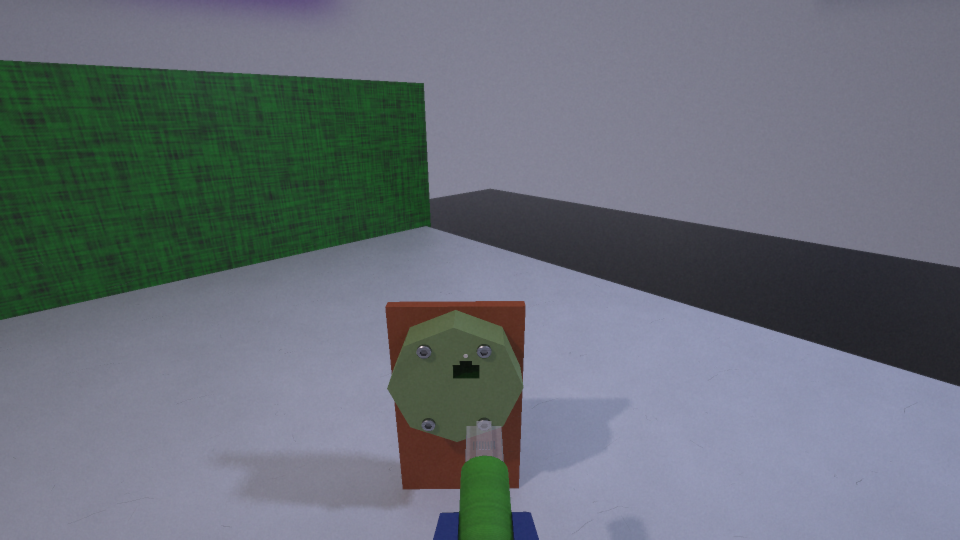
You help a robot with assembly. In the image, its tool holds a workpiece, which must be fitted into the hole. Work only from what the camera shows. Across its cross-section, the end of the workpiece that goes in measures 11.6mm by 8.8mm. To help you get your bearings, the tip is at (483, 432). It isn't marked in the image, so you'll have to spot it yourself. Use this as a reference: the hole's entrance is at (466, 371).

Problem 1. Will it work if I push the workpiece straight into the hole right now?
No. Swing the workpiece's back end 3° toward the camera, pivoting on its tip. Move the workpiece 7 mm left and 12 mm away from the camera. Then guide it straight in.
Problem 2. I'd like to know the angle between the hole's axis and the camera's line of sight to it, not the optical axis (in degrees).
35°
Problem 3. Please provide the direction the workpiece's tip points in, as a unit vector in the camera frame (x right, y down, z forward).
[0.00, -0.40, 0.91]
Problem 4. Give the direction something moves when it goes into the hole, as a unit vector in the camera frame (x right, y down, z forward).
[0.00, -0.35, 0.94]
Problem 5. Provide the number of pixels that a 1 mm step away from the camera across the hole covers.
1.8
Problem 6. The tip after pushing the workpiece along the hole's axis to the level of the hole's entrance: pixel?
(482, 348)
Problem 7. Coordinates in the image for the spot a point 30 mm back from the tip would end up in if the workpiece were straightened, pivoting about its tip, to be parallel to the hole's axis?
(485, 513)
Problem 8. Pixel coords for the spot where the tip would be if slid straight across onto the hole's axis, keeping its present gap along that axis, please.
(461, 461)
